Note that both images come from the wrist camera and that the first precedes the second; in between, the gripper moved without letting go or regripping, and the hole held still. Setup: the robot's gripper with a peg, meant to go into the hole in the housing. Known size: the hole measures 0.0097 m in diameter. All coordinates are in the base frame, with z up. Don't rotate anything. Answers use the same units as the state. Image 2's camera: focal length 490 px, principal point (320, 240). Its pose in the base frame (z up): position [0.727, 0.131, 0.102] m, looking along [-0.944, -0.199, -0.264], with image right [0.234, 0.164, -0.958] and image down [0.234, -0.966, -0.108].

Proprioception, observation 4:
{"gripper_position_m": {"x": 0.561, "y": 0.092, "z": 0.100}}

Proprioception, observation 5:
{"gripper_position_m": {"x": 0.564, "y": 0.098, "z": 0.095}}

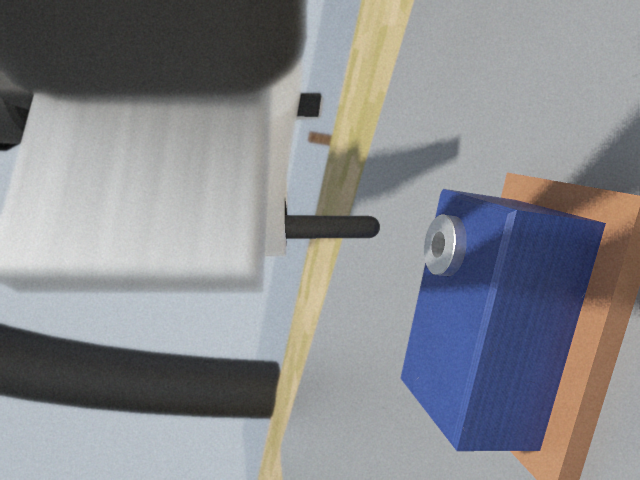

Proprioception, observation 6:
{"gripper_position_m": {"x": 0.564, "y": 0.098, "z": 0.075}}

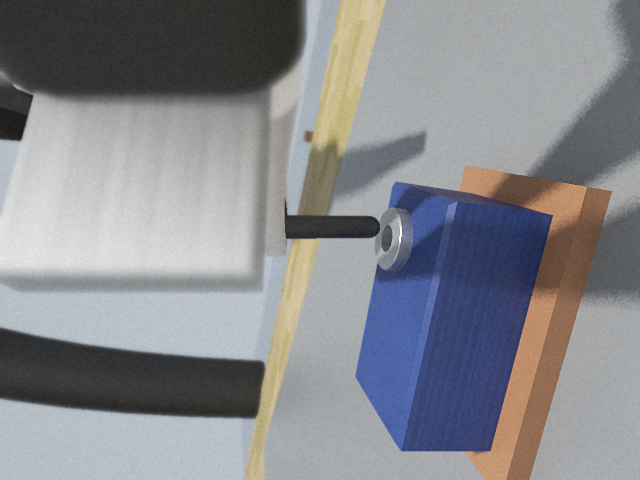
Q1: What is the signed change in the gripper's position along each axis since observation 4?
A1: {"x": 0.003, "y": 0.006, "z": -0.025}
